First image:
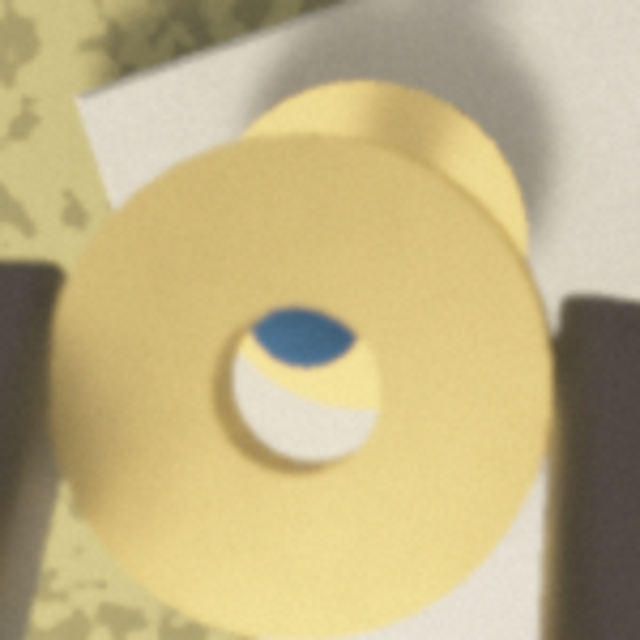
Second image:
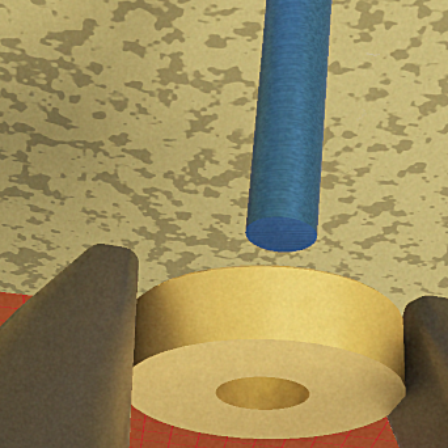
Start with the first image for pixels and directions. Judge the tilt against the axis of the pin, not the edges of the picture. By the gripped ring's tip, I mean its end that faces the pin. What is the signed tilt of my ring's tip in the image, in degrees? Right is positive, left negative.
4°
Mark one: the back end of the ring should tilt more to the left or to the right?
right
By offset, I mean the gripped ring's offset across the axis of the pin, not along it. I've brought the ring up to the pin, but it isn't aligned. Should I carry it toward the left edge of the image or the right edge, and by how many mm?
The left edge, 1.3 mm
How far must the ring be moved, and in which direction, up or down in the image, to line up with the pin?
2.8 mm up
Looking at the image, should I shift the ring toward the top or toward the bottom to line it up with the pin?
Shift it toward the top of the image.
